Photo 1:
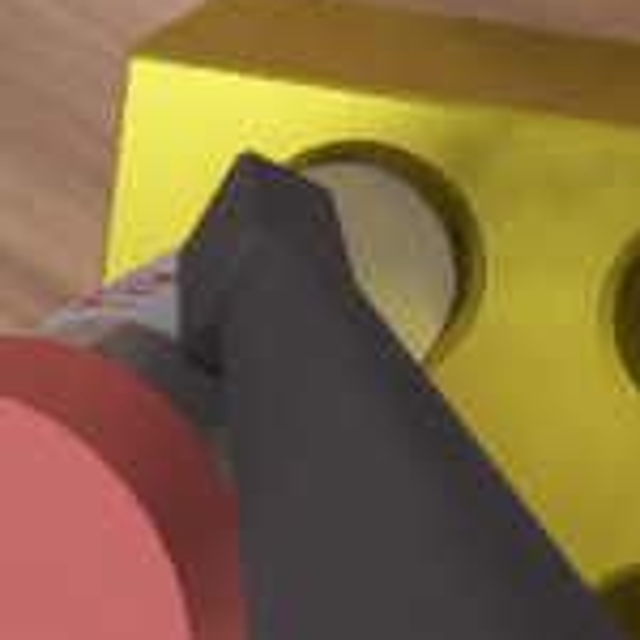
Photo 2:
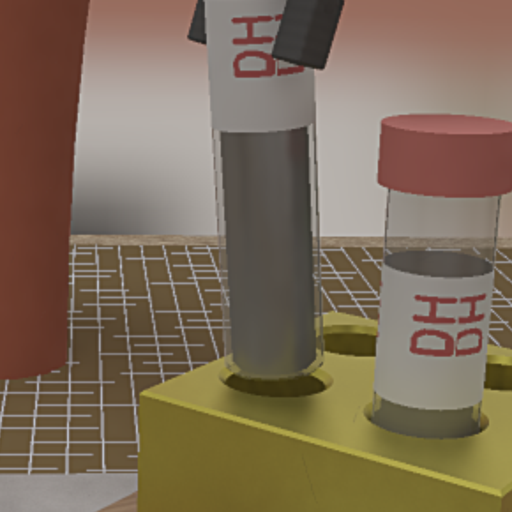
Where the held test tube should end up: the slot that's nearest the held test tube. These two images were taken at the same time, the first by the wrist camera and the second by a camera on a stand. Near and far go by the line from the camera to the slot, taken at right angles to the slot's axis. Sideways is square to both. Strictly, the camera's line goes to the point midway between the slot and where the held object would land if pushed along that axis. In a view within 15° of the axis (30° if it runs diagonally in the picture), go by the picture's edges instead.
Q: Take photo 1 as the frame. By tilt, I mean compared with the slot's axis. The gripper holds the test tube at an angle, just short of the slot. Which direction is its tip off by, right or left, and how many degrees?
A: Right, 5 degrees
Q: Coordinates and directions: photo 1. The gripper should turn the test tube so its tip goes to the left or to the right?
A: So the tip goes to the left.
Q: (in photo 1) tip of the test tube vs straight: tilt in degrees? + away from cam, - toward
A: +2°
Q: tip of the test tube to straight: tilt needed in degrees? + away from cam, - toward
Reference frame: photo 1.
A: -2°
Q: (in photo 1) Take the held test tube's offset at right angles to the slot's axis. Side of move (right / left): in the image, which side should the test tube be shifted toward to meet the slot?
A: Right
